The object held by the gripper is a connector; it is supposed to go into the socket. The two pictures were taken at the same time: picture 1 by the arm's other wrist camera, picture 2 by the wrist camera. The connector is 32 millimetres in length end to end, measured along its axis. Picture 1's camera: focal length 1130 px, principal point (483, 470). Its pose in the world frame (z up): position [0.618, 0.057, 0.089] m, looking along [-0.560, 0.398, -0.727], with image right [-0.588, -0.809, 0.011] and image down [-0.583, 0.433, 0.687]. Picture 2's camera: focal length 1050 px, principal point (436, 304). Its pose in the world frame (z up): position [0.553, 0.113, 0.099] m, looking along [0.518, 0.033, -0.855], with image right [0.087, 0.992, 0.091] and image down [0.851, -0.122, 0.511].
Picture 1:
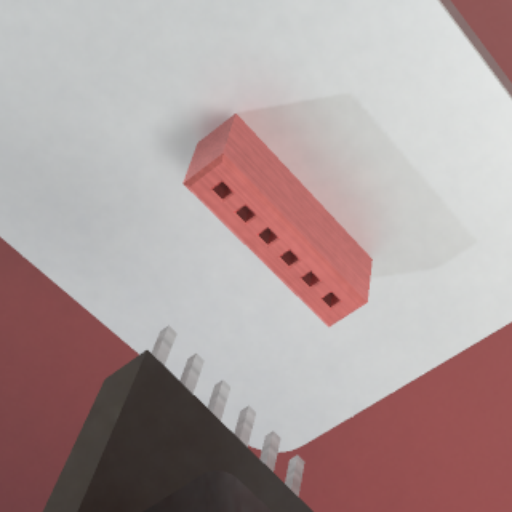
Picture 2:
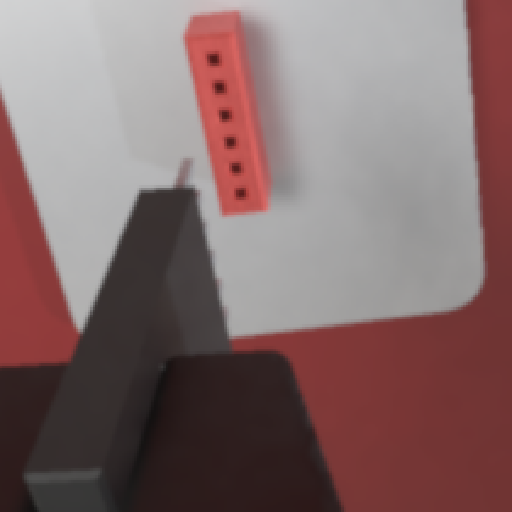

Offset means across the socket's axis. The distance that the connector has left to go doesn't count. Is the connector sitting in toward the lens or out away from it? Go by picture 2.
out
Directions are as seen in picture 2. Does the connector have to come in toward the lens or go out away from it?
in
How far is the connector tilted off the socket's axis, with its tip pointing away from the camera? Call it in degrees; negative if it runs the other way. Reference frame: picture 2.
-7
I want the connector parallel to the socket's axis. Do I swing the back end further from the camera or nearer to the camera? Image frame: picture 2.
nearer
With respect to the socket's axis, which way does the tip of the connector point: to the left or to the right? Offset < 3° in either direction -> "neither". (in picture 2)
neither
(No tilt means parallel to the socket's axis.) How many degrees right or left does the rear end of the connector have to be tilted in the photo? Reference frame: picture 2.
2° right.
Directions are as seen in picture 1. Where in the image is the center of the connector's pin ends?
(235, 399)
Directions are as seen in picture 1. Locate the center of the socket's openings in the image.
(278, 248)
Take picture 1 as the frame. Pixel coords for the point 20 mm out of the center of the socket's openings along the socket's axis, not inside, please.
(242, 408)
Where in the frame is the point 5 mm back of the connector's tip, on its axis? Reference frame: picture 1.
(223, 441)
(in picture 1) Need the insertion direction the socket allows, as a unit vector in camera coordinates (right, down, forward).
[-0.01, -0.69, 0.73]
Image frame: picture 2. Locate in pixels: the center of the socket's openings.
(227, 129)
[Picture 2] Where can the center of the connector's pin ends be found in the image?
(207, 240)
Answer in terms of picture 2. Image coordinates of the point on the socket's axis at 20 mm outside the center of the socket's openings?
(205, 231)
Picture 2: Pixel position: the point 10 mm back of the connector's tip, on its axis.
(183, 323)
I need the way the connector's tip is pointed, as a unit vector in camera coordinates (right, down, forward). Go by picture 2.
[-0.02, -0.59, 0.80]
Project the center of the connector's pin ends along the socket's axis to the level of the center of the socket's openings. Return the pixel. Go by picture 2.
(228, 138)
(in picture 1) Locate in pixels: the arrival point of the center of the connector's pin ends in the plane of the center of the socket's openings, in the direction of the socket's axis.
(272, 241)
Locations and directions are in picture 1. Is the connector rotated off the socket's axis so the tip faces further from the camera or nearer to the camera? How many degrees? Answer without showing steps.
further, 7°
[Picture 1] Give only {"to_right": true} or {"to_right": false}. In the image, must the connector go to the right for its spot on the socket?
{"to_right": true}
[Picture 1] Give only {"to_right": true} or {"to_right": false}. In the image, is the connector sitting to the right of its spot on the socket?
{"to_right": false}
